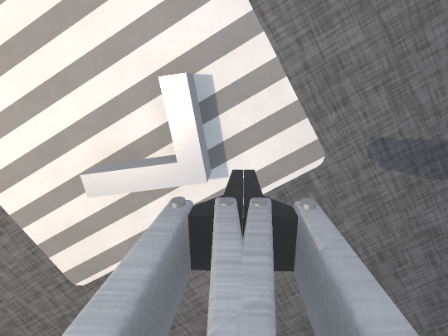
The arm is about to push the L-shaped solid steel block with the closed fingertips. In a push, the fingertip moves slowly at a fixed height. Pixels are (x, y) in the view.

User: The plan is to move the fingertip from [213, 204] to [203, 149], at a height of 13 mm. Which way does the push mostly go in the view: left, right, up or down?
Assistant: up

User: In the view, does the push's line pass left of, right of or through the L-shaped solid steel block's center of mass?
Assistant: Right of it

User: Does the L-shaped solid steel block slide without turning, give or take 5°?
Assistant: No
